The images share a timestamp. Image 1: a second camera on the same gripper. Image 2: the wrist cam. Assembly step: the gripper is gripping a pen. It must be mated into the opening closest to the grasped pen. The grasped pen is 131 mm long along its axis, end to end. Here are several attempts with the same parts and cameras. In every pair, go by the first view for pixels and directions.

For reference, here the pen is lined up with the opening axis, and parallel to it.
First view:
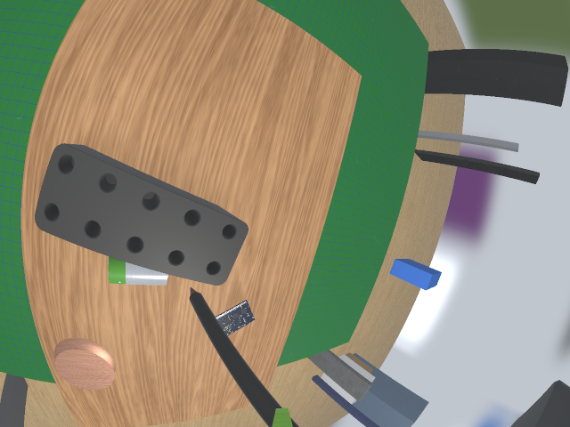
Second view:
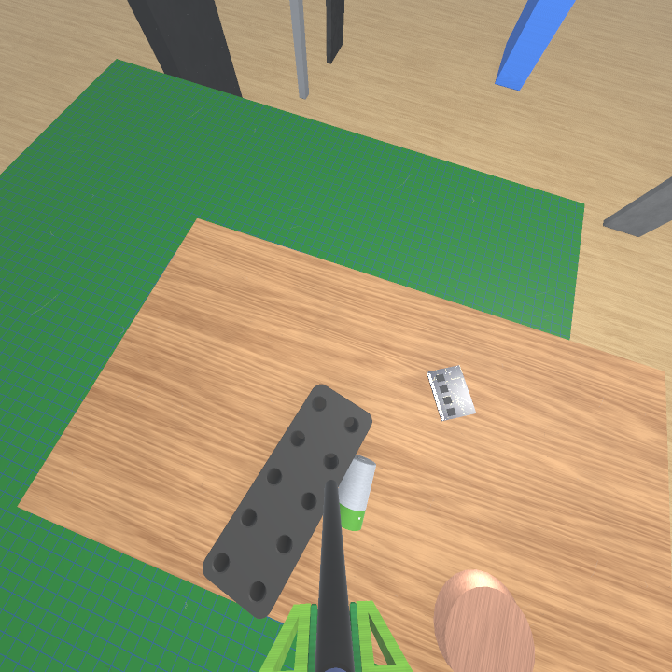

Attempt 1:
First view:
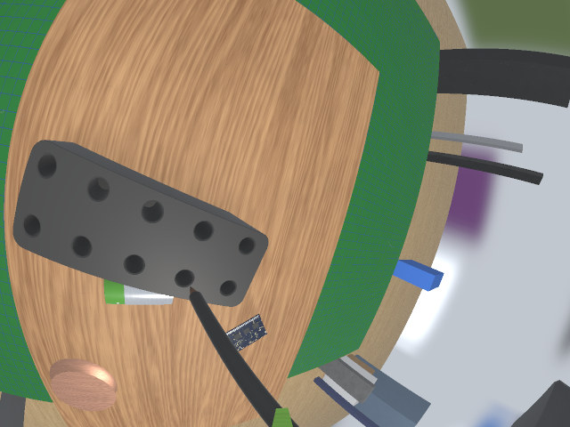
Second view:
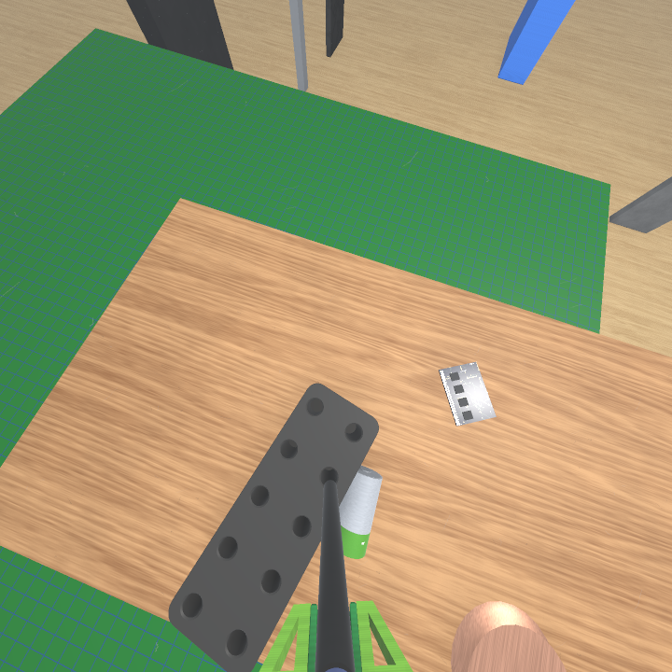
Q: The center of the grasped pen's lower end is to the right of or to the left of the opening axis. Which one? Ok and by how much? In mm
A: right, 1.0 mm
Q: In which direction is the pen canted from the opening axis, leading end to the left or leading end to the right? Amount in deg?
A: 0°
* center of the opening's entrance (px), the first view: (184, 278)
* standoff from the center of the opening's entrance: 10.5 mm
